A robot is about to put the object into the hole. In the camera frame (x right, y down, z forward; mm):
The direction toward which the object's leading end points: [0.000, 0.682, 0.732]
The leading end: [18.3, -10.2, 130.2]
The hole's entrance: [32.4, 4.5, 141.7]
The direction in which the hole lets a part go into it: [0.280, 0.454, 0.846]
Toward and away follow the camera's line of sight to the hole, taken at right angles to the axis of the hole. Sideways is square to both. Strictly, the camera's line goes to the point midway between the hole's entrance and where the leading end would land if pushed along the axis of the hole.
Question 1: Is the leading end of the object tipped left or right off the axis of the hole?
left
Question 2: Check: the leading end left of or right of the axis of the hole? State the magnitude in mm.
7.7 mm left
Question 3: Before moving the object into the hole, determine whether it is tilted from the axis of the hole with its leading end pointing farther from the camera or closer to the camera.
closer
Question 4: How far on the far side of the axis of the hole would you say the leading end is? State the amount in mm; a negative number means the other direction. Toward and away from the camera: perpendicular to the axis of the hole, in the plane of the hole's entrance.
8.6
